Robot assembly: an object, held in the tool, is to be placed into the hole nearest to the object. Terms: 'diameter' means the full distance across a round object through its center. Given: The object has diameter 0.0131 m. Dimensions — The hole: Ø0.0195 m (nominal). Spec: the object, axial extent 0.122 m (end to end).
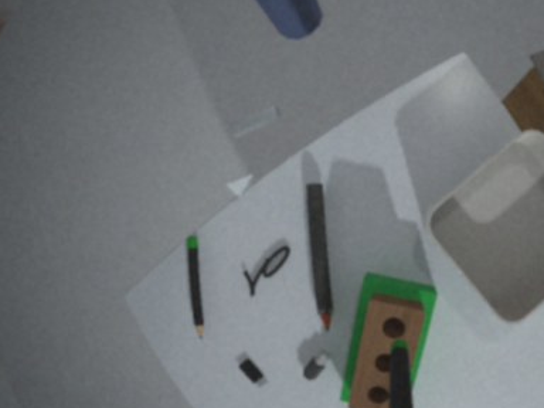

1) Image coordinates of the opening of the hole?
[393, 328]
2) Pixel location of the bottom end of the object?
[399, 346]
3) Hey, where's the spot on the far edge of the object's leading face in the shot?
[398, 353]
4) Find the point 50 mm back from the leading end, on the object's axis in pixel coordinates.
[400, 383]
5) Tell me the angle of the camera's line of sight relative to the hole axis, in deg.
20.6°
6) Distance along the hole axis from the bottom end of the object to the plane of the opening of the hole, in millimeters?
Can't tell exactly from this far: probably 31 to 60 mm. A closer look would settle it.
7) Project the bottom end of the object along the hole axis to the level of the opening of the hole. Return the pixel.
[399, 328]
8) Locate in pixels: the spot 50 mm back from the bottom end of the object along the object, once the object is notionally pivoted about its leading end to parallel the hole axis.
[398, 379]
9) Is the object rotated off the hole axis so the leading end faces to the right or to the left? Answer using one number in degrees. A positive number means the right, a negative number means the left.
-1.3
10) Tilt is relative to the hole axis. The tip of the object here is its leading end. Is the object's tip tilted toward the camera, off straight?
Yes.
